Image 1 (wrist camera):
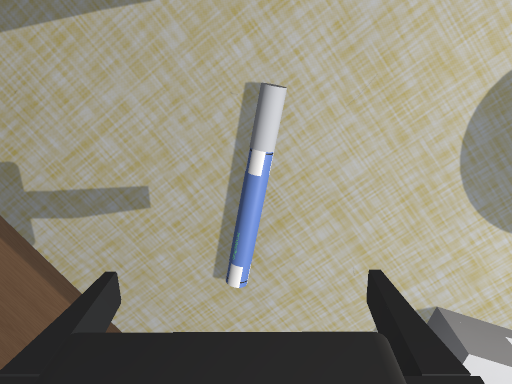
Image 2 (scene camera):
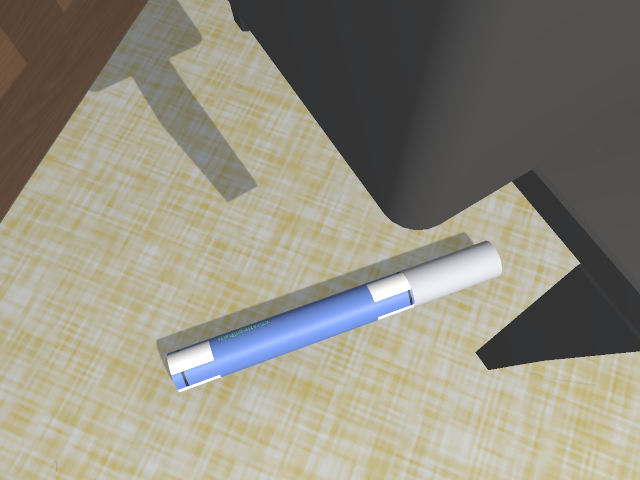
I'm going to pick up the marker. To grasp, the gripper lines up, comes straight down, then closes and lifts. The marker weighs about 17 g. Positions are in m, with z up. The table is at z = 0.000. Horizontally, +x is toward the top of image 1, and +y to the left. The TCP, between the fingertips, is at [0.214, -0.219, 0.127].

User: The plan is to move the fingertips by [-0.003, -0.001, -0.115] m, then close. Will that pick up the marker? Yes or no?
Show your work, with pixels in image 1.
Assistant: Open fingertips: [180, 194] and [325, 192]
Their height above the table: 0.013 m
Way in: clear.
The fingers overlap it by 0.003 m from their tips.
They meet a corner or a slope.
That's too steep for friction to hold.
Answer: No

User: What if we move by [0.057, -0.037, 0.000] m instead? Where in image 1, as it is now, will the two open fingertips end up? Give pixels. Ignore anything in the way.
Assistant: [210, 142] and [497, 138]

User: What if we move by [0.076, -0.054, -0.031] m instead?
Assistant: [261, 78] and [506, 73]

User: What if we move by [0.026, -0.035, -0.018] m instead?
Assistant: [212, 206] and [450, 203]

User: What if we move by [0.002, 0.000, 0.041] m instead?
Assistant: [68, 359] and [403, 359]
